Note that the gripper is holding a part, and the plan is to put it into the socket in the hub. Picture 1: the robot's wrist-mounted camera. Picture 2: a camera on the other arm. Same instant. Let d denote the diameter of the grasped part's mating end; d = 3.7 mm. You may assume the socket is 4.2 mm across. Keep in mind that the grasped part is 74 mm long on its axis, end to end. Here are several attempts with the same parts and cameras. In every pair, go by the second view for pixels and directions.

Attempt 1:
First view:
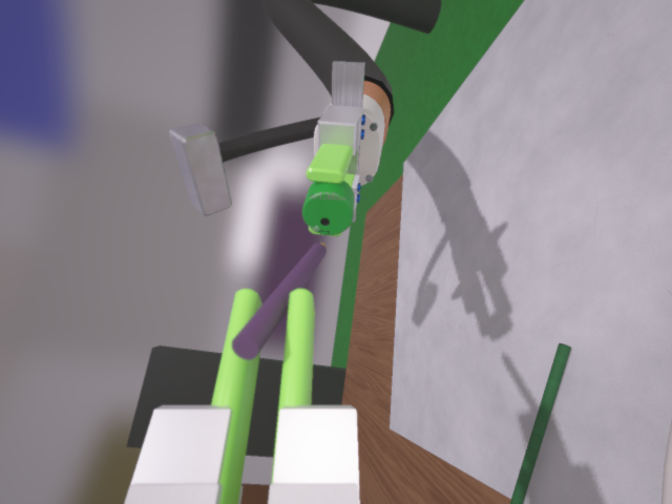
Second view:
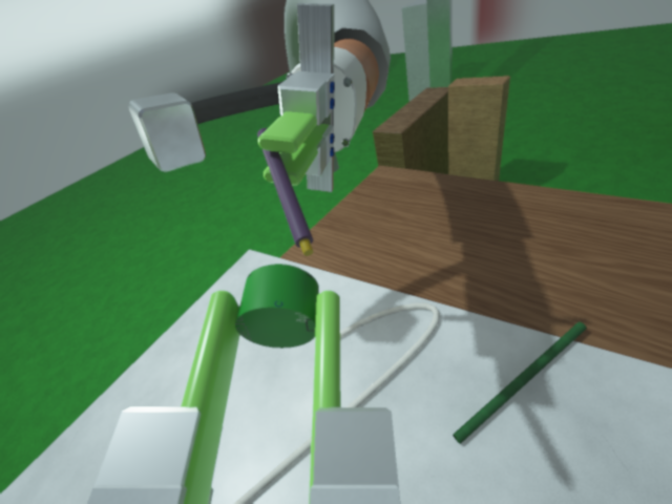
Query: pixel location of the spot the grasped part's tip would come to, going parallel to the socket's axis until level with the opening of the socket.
(306, 283)

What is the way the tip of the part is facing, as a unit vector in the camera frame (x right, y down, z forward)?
[0.33, 0.77, -0.54]

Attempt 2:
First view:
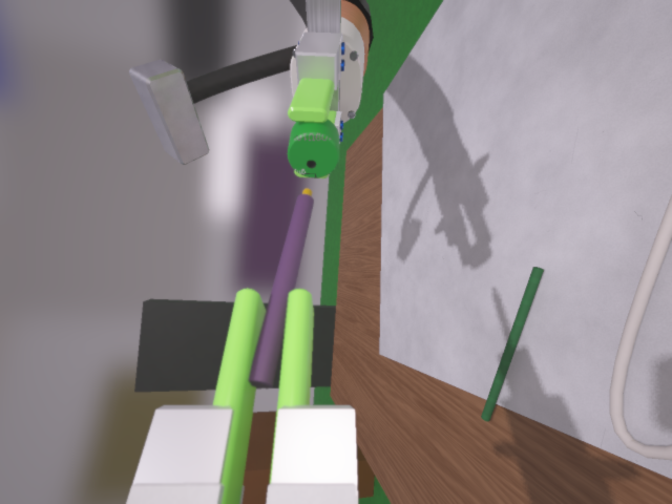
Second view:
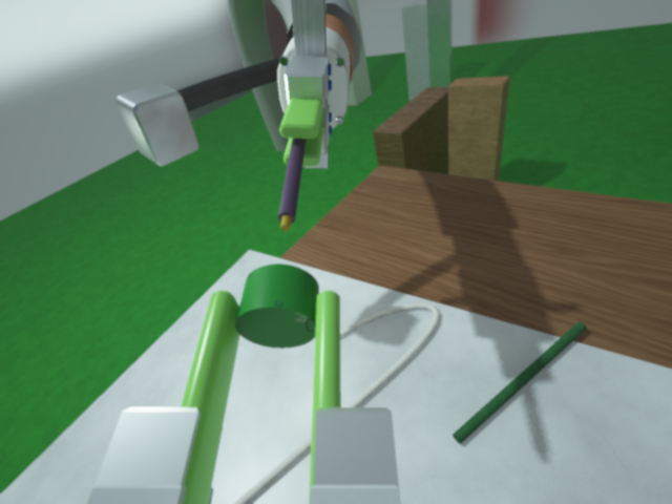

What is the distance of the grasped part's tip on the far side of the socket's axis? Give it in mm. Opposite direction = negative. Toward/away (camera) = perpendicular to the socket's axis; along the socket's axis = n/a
1

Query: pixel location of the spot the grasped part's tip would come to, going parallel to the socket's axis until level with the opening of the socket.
(276, 283)

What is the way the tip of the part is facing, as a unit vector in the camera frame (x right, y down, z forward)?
[-0.02, 0.80, -0.60]

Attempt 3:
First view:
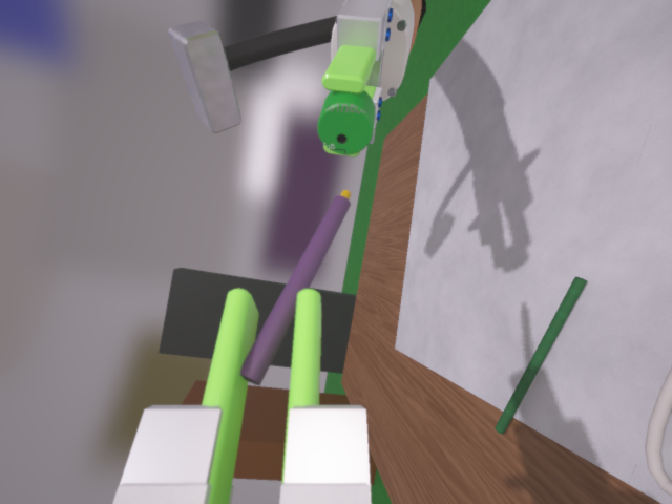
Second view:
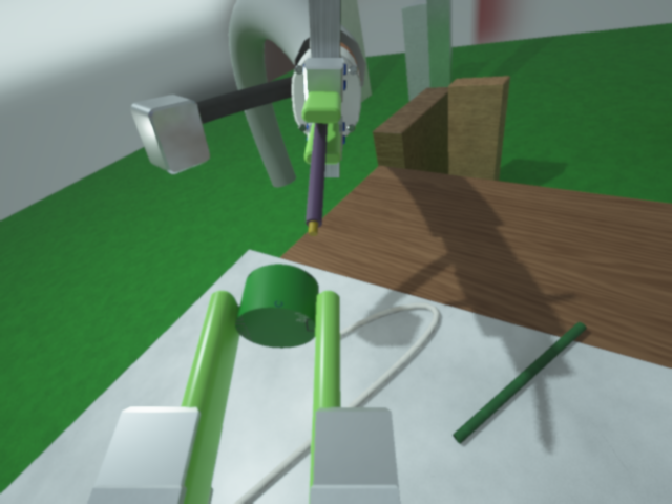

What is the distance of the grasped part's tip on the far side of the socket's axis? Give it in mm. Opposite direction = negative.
5

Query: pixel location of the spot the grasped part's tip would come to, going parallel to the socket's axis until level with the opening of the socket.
(308, 293)

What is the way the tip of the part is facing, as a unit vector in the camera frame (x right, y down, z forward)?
[-0.03, 0.87, -0.49]
